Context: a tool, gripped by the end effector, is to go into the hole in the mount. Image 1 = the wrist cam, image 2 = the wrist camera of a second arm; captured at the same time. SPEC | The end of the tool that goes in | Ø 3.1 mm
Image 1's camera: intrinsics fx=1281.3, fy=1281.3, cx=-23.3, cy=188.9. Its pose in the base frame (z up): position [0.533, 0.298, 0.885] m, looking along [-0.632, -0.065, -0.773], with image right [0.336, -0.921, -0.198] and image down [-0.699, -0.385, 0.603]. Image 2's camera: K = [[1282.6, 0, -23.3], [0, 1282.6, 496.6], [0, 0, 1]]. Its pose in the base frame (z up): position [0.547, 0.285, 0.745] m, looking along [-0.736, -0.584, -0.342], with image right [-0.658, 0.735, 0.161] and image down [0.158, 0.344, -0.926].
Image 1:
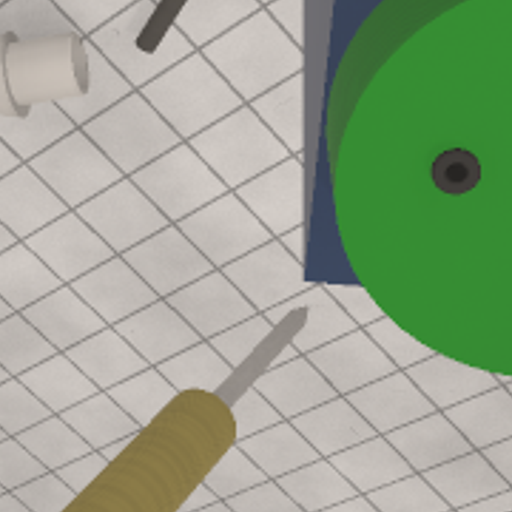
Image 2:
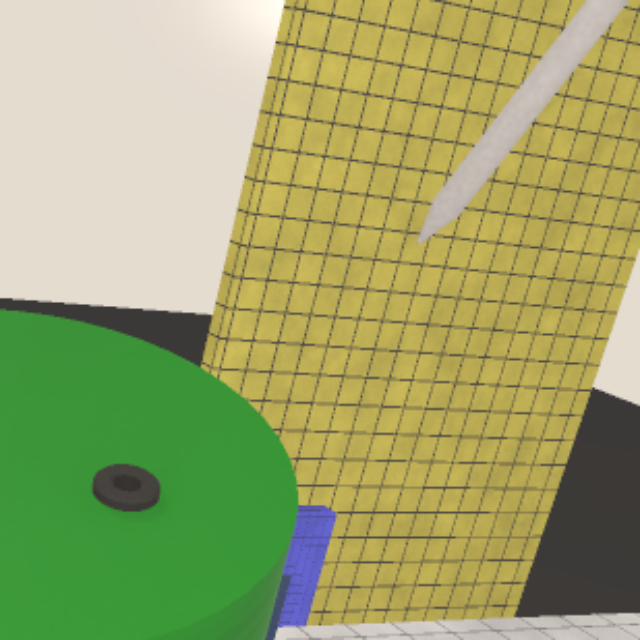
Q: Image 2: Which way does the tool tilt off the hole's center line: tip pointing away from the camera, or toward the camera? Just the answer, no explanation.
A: Away

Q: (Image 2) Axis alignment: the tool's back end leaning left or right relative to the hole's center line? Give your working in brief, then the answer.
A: Tip at [418, 242]
20 mm back along its center line: [545, 80]
If it were straight, that would be at [473, 53]
The difference has a component of 77.1 px right
At about 10.75 px/mm, that's 77.1 / 10.75 = 7.2 mm
Its back end leans asin(7.2 / 20) = 21° that way, so its tip points left
So: Right

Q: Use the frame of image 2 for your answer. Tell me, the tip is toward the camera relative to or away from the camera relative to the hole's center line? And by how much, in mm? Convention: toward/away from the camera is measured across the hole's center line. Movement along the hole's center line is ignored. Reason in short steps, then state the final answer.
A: Image 2: tip at [418, 242], hole at [127, 481]
Image 1: tip at [306, 307], hole at [456, 173]
Let g be the gap along the axis, d the offset away from image 2's camera, and s the offset to the right in image 2
s ≈ 25.4 mm
In image 2 it looks 30.2 mm out along the axis: 0.83 g + 0.56 d - 0.06 s = 30.2
In image 1 it looks 12.0 mm out along the axis: 0.37 g + 0.86 d - 0.36 s = 12.0
Solving: g = 30.5 mm, d = 11.5 mm
So: Away, 11.5 mm
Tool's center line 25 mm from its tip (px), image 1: [246, 373]
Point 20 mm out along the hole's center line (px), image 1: [474, 217]
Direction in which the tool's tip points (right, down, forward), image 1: [0.54, -0.30, 0.78]
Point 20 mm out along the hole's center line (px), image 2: [152, 330]
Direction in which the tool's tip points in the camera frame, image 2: [-0.40, 0.66, 0.63]
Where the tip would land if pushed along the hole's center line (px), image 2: [351, 475]
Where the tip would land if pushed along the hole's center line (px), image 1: [301, 232]

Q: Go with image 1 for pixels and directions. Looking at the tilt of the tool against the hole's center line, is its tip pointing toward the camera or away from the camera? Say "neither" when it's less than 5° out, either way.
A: Away

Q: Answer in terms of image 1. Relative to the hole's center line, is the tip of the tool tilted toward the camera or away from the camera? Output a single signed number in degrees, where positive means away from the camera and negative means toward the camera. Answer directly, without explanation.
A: 7
